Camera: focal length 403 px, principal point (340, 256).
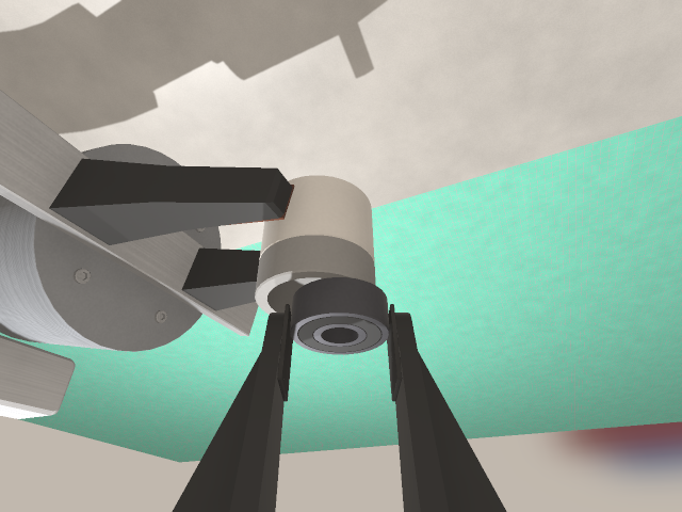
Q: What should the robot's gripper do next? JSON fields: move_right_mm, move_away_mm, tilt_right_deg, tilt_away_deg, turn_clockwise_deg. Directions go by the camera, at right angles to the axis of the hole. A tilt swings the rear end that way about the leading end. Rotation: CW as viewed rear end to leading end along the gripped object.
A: {"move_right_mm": -6.4, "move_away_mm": 1.2, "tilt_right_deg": 0, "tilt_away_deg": 2, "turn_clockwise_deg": 0}
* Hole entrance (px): (315, 302)
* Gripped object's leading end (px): (340, 302)
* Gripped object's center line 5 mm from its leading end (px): (339, 320)
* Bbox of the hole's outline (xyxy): [267, 277, 364, 322]
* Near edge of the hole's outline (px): (315, 277)
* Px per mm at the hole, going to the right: 3.8
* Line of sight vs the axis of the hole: 63°
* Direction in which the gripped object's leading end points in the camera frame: [0.00, -0.81, 0.59]
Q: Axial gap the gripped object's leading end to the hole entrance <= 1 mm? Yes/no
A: Yes
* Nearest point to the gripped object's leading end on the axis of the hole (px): (315, 304)
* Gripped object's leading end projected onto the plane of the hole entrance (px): (340, 300)
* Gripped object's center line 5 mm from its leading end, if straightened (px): (339, 320)
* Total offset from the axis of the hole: 6 mm
